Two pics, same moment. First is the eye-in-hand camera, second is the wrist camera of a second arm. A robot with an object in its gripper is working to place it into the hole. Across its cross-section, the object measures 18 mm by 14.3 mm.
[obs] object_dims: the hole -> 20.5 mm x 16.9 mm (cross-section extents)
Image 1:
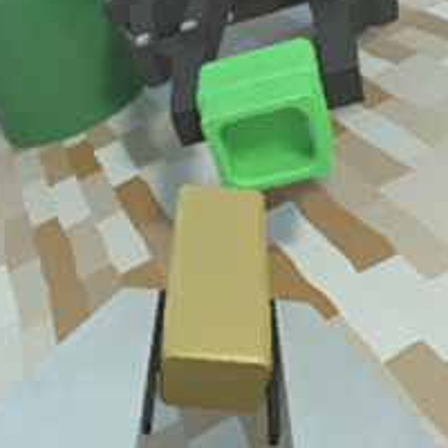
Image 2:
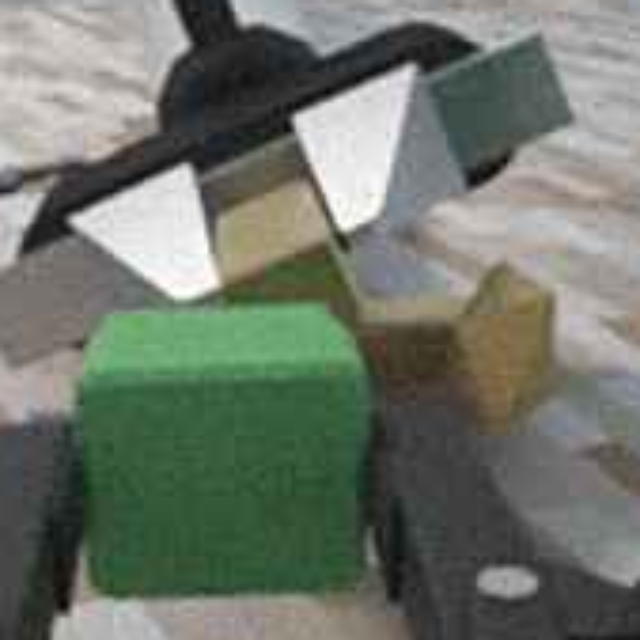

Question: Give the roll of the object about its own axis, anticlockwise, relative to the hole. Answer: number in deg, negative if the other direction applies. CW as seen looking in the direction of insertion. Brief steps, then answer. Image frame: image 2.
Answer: Across its leading end, its midline runs from (237, 329) to (347, 280)
Matched to the hole, that would run from (232, 307) to (352, 302)
So it's rolled about 23° clockwise
=> -23
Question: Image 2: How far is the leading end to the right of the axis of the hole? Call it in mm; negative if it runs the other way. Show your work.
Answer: Leading end at (292, 305), hole at (220, 399)
Gap along the axis ≈ 25.8 mm
Pushed straight in, it lands at (306, 365)
Its miss has a component of 88.8 px to the right
Scale that way ≈ 8.34 px/mm
Offset = 88.8 / 8.34 = 10.6 mm
=> 10.6
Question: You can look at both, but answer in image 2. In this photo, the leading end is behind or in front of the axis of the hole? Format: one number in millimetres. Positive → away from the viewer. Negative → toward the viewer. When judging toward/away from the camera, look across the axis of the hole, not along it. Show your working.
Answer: Image 2: leading end at (292, 305), hole at (220, 399)
Image 1: leading end at (218, 212), hole at (267, 148)
Let g be the gap along the axis, d the offset away from image 2's camera, and s the offset to the right in image 2
s ≈ 10.6 mm
In image 2 it looks 12.6 mm out along the axis: 0.35 g - 0.93 d + 0.09 s = 12.6
In image 1 it looks 12.8 mm out along the axis: 0.55 g + 0.83 d + 0.1 s = 12.8
Solving: g = 25.7 mm, d = -2.9 mm
=> -2.9
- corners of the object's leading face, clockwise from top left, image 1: (181, 184), (261, 191), (254, 238), (177, 232)
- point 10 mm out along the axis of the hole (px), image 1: (269, 172)
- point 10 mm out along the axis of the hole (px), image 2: (219, 372)
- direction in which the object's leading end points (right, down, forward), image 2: [0.00, 0.34, -0.94]
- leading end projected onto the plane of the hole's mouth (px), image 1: (221, 145)
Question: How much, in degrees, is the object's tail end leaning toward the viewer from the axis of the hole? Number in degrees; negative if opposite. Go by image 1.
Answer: -1
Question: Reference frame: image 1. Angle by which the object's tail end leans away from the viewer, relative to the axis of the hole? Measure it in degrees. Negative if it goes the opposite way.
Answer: 1
